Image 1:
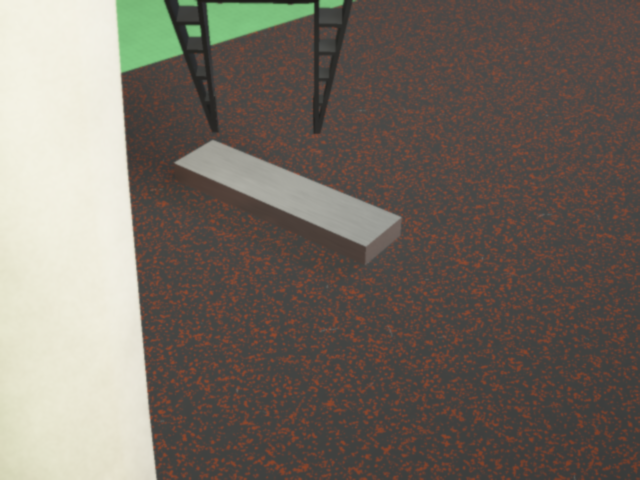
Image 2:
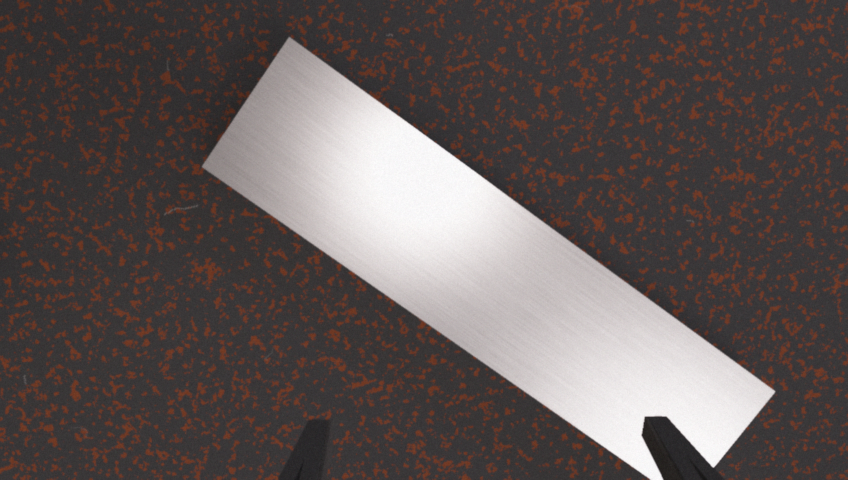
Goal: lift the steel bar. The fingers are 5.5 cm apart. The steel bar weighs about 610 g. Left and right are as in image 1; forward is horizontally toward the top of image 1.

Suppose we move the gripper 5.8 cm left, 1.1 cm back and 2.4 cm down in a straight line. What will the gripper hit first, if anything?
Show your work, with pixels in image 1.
Path of the gripper's tip: (266, 130) to (168, 174)
Height above the table: 6.4 cm to 4.0 cm
Nothing is in the way.
Answer: Nothing
